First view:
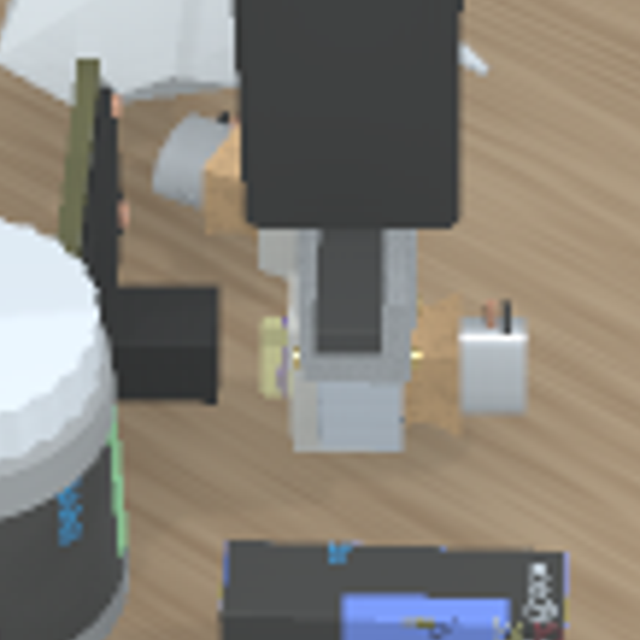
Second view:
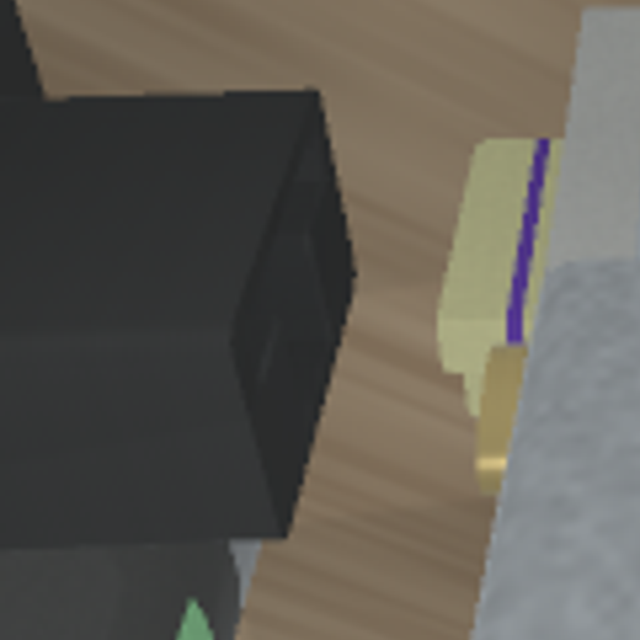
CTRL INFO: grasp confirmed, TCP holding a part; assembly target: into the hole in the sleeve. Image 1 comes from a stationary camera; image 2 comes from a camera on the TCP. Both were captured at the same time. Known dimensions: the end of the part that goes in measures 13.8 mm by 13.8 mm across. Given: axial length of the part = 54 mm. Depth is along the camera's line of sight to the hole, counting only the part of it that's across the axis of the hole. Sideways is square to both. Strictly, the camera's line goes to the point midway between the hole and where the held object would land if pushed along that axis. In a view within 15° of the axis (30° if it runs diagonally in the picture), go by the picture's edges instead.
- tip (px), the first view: (262, 363)
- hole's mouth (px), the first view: (218, 344)
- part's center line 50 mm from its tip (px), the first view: (503, 364)
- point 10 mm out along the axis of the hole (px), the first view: (266, 345)
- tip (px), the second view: (466, 304)
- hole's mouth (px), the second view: (302, 302)
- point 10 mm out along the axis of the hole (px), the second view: (467, 296)
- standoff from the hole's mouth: 9 mm
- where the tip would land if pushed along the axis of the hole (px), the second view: (319, 309)
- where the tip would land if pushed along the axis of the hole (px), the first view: (217, 362)

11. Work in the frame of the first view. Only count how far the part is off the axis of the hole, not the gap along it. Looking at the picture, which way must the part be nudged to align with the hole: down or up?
Up

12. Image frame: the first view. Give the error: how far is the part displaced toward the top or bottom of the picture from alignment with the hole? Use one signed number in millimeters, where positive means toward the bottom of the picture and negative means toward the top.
+4 mm

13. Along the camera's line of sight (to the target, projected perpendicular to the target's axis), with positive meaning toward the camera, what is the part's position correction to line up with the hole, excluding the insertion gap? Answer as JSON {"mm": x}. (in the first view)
{"mm": -1}

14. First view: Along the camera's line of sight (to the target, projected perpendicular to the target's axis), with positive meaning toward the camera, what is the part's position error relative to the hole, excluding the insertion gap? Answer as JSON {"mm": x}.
{"mm": 1}

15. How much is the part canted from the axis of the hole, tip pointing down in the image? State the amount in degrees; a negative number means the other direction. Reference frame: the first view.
0

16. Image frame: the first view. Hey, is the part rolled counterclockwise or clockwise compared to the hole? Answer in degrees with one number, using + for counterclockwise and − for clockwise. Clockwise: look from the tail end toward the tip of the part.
-2

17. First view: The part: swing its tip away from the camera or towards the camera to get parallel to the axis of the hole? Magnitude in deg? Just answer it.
towards, 1°

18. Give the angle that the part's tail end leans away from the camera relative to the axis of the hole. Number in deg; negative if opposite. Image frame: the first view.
-1
